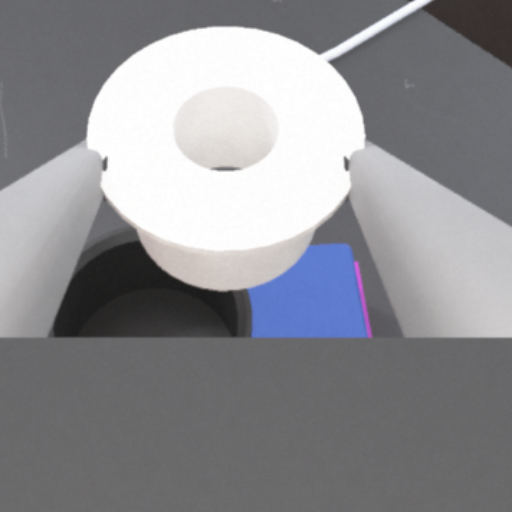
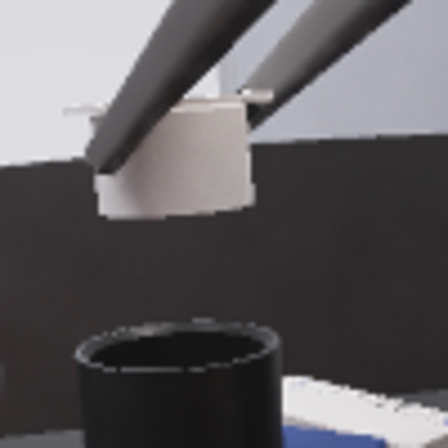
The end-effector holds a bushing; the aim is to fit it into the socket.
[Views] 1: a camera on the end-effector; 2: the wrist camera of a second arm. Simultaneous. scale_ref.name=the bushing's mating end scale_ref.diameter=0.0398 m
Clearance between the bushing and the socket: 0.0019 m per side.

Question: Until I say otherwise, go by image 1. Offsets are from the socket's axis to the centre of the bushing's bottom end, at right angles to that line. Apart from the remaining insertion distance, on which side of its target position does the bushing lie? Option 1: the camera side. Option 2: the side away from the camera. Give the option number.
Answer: 2
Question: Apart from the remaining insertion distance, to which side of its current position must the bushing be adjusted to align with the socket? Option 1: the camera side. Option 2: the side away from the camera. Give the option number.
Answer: 1
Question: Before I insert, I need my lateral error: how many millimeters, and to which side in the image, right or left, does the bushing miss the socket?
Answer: 19.7 mm, right
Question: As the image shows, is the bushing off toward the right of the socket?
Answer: Yes
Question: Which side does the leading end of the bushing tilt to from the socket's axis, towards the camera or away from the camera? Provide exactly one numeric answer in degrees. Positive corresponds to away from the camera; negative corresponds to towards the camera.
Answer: 0
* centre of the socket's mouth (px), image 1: [145, 317]
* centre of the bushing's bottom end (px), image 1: [225, 206]
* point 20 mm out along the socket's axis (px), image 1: [139, 275]
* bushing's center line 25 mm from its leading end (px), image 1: [225, 137]
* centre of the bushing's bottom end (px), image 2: [176, 206]
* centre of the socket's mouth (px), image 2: [177, 344]
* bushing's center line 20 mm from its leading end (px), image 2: [169, 129]
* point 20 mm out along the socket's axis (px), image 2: [170, 263]
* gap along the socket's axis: 31.4 mm
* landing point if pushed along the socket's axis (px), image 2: [185, 324]
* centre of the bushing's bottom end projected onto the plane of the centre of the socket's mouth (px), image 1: [225, 277]
